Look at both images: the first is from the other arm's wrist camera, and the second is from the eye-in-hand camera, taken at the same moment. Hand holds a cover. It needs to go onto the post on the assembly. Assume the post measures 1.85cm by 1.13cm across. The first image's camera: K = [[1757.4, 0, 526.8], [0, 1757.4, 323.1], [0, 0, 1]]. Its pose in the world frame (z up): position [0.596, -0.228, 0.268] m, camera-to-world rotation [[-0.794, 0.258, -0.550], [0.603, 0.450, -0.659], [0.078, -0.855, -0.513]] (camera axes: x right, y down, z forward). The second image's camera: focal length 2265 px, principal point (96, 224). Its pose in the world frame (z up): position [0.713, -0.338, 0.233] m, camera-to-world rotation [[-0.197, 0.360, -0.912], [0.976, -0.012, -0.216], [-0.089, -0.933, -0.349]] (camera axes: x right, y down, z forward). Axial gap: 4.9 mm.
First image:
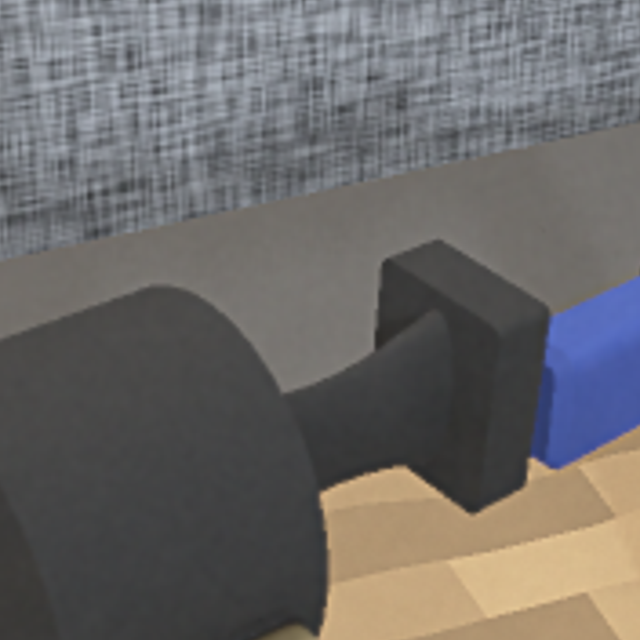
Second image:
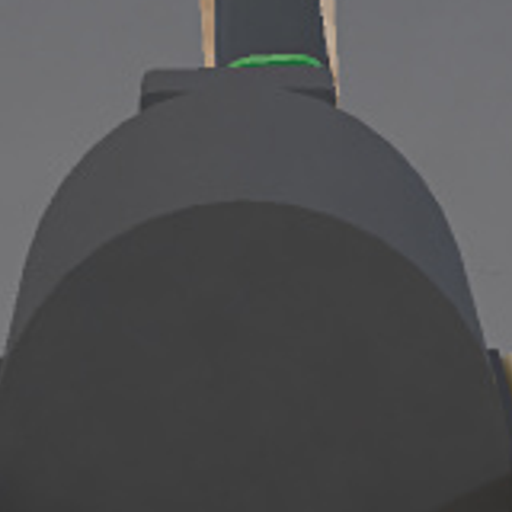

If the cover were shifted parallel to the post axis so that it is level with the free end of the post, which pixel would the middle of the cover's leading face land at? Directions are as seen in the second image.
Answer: (239, 173)
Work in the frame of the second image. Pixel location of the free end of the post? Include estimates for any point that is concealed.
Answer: (283, 221)
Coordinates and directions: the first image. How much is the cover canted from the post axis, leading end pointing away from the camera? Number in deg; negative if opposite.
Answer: 1
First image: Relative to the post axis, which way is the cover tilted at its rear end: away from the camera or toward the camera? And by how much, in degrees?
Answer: Toward, 1°
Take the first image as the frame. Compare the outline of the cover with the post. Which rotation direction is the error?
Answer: Clockwise
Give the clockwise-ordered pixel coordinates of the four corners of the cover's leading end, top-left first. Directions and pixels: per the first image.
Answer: (435, 234), (554, 307), (526, 492), (416, 414)
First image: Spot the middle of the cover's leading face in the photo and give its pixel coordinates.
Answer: (481, 364)
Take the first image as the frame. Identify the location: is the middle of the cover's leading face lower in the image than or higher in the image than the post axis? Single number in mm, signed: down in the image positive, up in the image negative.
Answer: -7.6
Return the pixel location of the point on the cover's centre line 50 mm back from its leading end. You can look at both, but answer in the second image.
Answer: (243, 368)
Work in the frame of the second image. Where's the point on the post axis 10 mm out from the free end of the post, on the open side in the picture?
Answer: (285, 253)
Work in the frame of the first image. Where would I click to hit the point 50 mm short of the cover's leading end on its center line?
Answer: (154, 513)
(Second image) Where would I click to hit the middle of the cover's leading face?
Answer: (239, 188)
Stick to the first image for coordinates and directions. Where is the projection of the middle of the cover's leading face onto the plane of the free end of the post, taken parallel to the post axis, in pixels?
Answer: (508, 351)
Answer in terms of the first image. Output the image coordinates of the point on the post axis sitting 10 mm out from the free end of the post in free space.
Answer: (474, 434)
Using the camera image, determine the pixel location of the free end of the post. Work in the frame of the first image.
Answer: (529, 406)
